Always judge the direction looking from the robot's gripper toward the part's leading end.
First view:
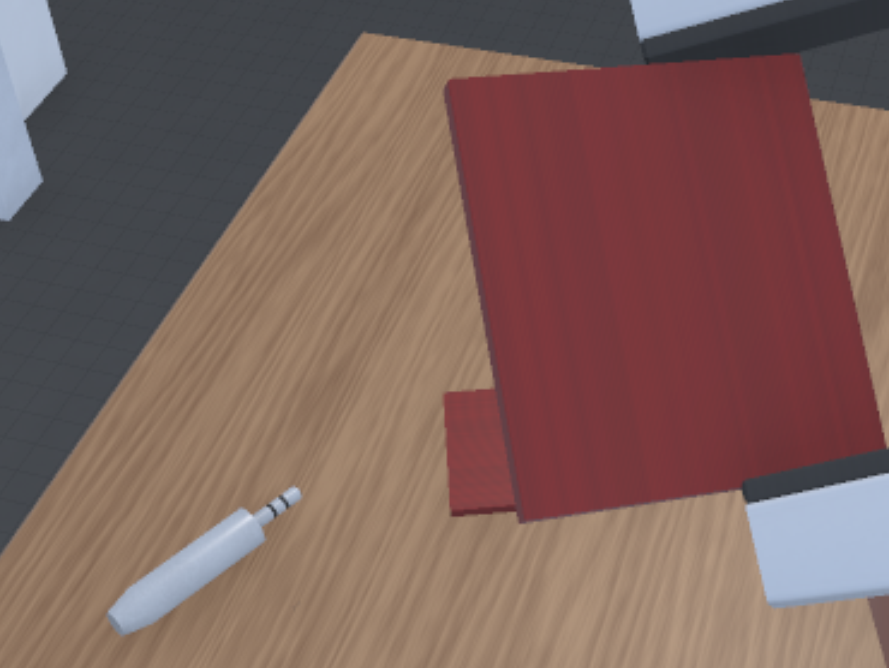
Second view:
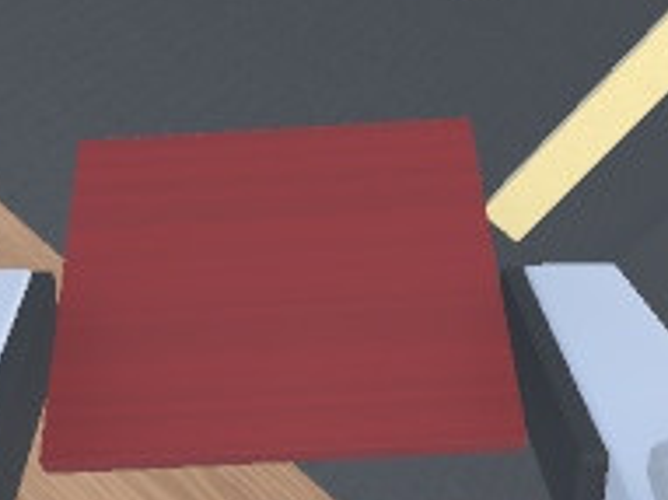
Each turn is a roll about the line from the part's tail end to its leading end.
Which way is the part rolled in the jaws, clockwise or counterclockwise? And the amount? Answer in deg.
4.2° counterclockwise
